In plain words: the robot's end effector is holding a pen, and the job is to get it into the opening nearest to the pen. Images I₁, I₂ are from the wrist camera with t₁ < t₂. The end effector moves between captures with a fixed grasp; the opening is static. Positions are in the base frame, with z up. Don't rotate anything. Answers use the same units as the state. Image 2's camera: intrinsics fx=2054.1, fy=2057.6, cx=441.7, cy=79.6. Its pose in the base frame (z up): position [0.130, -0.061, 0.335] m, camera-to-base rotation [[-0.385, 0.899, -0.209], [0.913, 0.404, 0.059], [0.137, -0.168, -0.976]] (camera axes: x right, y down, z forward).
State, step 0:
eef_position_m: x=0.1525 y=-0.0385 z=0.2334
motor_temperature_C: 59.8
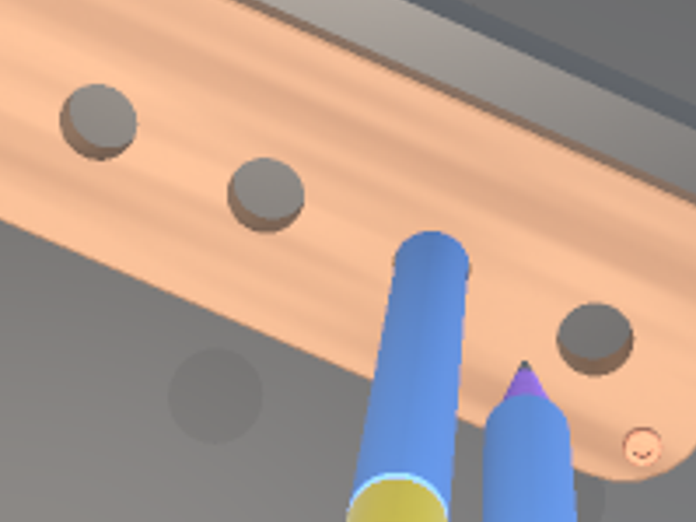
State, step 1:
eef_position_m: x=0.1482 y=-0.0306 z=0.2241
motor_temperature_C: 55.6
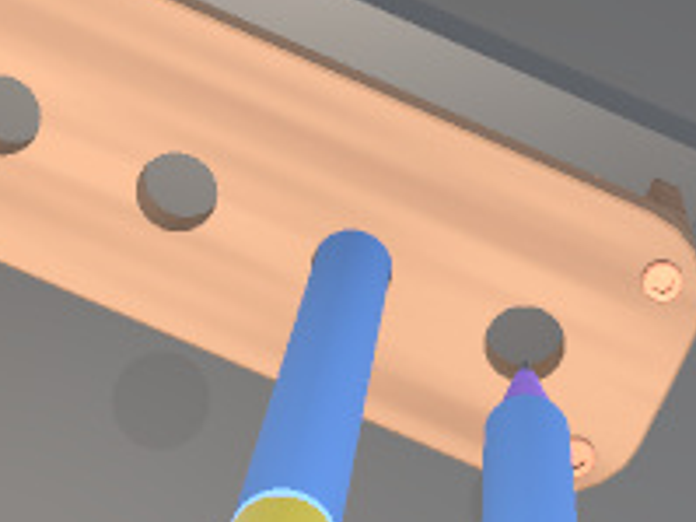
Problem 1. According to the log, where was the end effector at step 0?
x=0.1525 y=-0.0385 z=0.2334

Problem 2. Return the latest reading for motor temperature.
55.6 C

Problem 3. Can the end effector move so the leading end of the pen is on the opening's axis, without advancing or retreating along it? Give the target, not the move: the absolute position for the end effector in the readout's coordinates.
x=0.1481 y=-0.0306 z=0.2242
